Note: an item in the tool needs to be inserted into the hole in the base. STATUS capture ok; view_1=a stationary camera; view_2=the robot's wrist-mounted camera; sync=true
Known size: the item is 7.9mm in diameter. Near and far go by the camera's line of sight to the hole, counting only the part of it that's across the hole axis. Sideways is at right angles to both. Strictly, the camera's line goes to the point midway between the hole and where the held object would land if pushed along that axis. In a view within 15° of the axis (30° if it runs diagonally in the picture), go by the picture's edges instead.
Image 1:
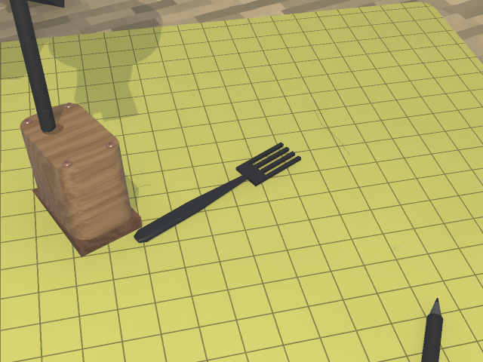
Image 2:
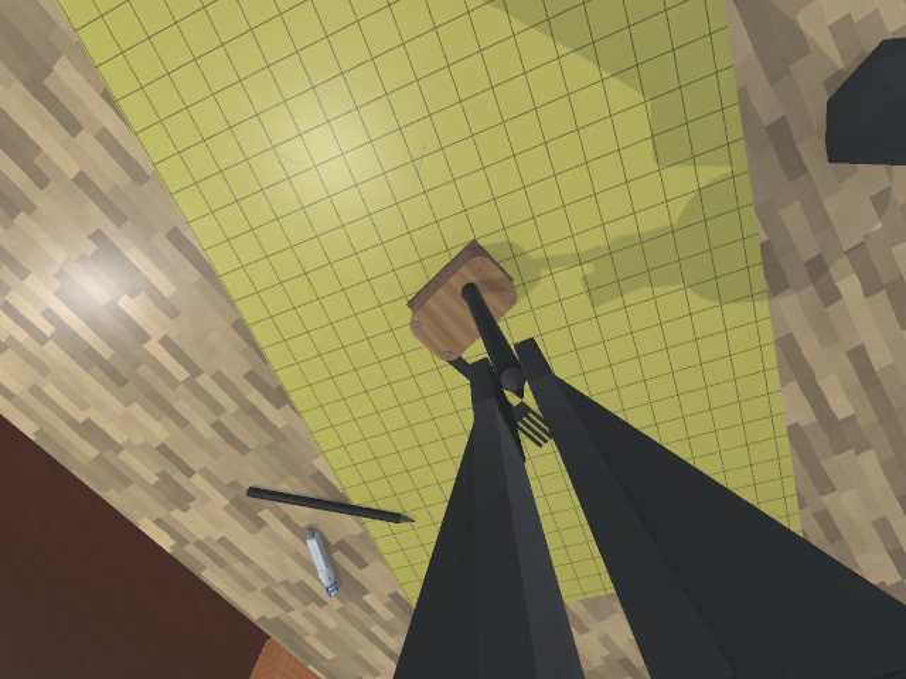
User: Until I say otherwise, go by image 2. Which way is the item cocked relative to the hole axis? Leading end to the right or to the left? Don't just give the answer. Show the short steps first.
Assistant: Leading end at (469, 289)
50 mm back along its center line: (480, 312)
If it were straight, that would be at (476, 312)
The difference has a component of 4.2 px to the right
At about 2.28 px/mm, that's 4.2 / 2.28 = 1.8 mm
Its back end leans asin(1.8 / 50) = 2° that way, so its leading end points to the left
So: Left

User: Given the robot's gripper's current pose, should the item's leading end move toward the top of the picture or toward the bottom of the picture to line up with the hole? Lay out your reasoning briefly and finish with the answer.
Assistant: Leading end at (469, 289), hole at (471, 292)
Gap along the axis ≈ 0.3 mm
Pushed straight in, it lands at (469, 289)
Its miss has a component of 3.4 px toward the top of the picture
Scale that way ≈ 1.81 px/mm
Offset = 3.4 / 1.81 = 1.9 mm
So: Down
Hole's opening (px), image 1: (53, 128)
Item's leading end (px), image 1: (48, 129)
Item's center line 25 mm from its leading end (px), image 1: (39, 87)
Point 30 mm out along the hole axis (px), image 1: (40, 79)
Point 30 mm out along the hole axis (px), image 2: (475, 305)
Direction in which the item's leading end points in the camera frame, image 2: [-0.06, -0.30, 0.95]
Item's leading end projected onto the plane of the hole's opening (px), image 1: (49, 129)
